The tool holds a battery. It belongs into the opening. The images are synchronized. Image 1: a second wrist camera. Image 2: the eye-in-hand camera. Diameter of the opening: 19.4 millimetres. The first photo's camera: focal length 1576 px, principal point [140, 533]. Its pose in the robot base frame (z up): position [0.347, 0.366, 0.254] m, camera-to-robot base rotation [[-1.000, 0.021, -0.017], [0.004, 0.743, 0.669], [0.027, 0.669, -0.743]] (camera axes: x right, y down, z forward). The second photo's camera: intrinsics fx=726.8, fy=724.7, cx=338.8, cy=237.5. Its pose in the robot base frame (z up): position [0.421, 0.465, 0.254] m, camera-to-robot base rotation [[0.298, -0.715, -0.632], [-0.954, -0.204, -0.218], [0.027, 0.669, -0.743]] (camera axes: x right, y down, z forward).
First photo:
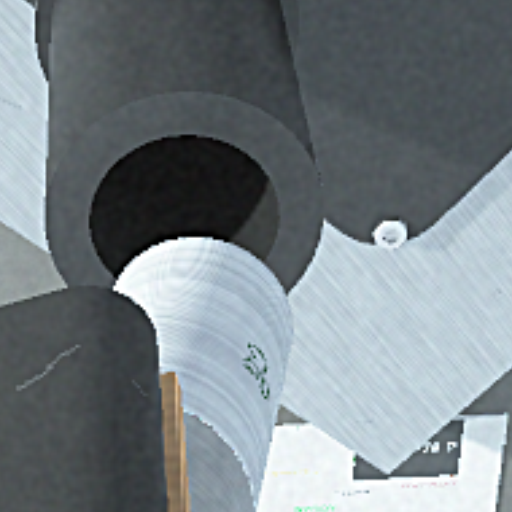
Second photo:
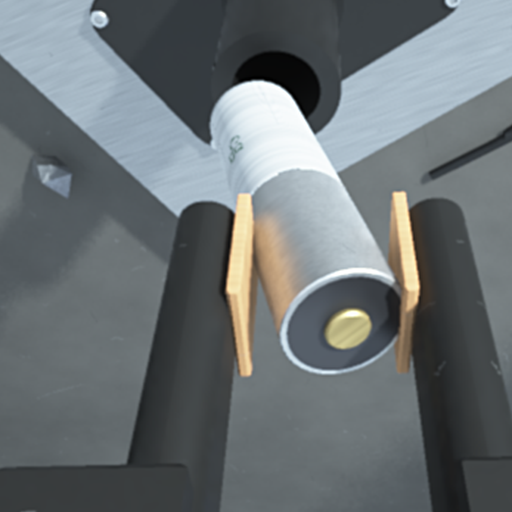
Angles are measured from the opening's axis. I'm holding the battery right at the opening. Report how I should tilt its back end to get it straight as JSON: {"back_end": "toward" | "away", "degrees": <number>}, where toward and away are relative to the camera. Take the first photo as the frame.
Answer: {"back_end": "away", "degrees": 13.3}

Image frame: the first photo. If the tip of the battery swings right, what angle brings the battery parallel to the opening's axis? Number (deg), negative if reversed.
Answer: -9.7

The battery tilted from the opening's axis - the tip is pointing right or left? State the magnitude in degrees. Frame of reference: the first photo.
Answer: 9.7° right

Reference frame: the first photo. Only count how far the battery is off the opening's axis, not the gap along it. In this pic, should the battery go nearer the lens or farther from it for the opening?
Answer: Nearer

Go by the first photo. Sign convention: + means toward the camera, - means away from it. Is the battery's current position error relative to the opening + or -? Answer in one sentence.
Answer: The error is -.

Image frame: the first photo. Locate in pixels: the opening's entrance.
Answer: [184, 221]

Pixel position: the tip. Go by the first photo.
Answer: [199, 326]

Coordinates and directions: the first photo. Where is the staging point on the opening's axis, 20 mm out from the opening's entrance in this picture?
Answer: [194, 334]

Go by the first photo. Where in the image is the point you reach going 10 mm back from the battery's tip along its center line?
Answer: [185, 367]

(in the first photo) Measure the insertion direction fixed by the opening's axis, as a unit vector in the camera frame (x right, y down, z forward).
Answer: [-0.03, -0.67, 0.74]

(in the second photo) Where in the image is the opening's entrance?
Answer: [276, 91]

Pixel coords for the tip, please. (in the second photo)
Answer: [254, 122]

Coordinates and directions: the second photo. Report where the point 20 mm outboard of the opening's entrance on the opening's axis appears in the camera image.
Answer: [272, 143]

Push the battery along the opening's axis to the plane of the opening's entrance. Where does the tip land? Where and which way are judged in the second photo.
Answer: [258, 90]

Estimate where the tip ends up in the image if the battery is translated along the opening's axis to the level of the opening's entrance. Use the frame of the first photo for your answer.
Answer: [192, 254]

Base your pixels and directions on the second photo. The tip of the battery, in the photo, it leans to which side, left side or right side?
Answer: left
